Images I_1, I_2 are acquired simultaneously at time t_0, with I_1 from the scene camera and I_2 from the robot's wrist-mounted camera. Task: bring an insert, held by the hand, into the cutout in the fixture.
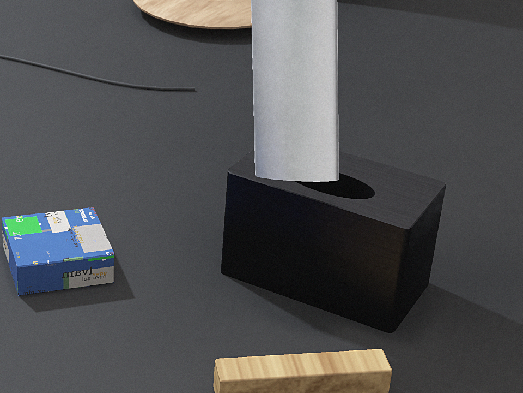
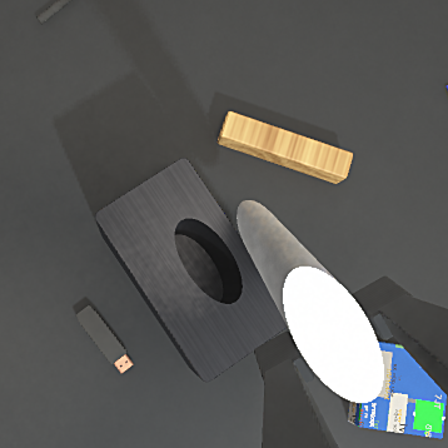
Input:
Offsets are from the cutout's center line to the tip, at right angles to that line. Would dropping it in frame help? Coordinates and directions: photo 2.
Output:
Yes
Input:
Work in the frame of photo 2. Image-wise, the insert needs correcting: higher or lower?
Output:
Lower
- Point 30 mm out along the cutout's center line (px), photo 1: [336, 123]
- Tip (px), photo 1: [296, 177]
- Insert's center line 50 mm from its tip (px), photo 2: [286, 270]
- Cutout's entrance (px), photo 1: [329, 182]
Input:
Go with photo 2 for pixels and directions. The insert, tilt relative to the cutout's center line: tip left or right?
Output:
Right
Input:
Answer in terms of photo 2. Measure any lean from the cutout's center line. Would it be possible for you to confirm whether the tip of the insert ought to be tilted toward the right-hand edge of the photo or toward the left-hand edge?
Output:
It ought to be tilted toward the left-hand edge.
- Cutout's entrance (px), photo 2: [208, 260]
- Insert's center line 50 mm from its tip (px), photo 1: [294, 63]
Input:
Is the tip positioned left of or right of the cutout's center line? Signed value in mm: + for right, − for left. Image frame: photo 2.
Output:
+24.0
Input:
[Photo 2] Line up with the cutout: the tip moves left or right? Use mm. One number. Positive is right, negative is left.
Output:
-24.0
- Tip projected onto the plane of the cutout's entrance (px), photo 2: [260, 243]
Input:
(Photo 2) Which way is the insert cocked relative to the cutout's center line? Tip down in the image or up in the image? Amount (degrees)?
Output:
Up, 19 deg
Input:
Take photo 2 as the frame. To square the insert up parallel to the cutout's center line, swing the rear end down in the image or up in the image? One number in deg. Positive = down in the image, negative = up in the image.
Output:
-19
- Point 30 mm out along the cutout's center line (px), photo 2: [218, 254]
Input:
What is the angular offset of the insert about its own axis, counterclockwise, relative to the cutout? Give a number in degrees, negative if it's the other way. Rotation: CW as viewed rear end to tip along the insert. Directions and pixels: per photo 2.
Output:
-2
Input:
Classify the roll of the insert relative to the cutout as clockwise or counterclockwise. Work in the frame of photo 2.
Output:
Clockwise
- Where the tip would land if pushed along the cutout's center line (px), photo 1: [294, 199]
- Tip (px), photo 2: [265, 240]
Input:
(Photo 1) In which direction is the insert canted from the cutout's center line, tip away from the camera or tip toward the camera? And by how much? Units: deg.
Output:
Toward, 19 deg
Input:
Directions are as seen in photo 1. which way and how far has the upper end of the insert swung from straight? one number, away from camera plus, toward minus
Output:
+19°
